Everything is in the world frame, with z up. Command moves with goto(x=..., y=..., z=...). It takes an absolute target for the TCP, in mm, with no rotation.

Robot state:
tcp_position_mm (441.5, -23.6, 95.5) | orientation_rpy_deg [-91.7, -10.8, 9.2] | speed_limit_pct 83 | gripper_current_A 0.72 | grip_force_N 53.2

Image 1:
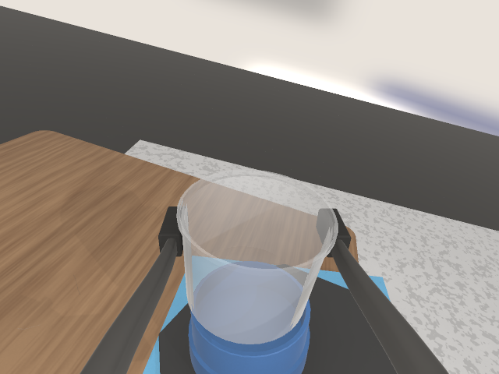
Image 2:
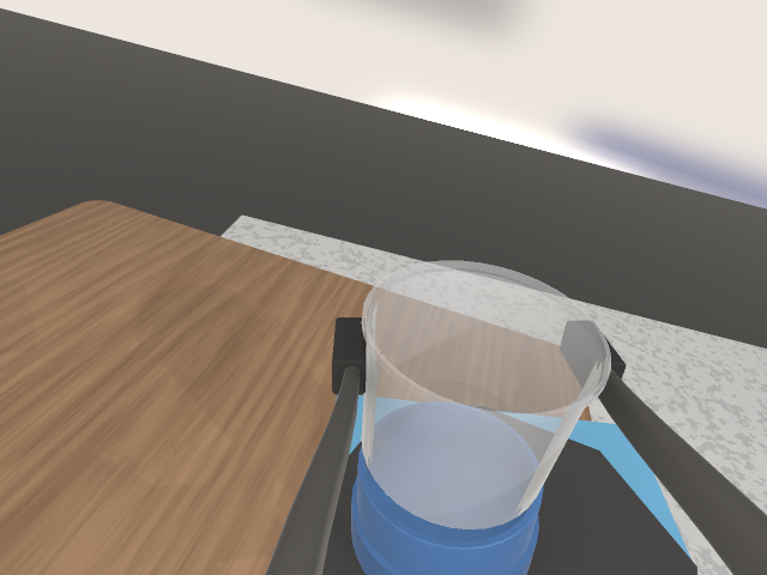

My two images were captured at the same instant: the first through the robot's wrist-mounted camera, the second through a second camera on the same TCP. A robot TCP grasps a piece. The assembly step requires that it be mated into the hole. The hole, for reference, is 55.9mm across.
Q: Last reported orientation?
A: [-91.7, -10.8, 9.2]
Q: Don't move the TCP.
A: goto(x=441.5, y=-23.6, z=95.5)
